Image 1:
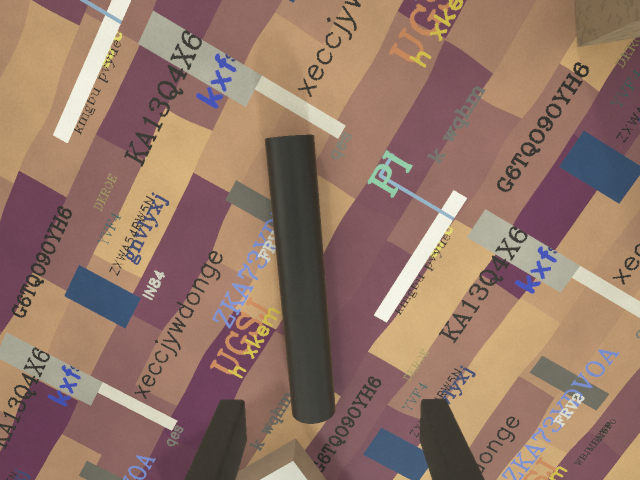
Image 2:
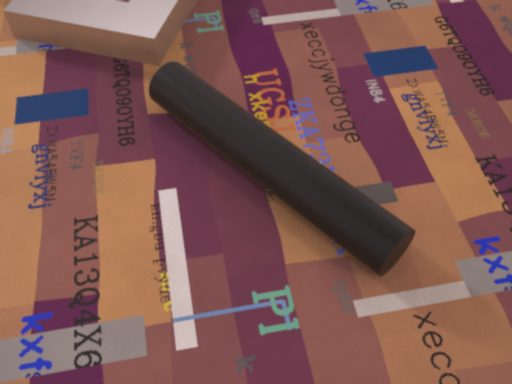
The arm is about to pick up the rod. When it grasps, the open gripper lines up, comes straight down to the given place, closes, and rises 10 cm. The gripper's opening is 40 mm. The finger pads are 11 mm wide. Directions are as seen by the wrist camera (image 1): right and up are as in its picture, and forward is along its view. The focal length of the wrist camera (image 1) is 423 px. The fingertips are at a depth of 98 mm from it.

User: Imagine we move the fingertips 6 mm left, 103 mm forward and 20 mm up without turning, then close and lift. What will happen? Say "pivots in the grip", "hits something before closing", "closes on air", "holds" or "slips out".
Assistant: holds

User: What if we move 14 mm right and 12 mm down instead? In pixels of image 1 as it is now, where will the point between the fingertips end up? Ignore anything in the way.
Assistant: (393, 473)

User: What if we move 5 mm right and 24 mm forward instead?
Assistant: (348, 384)
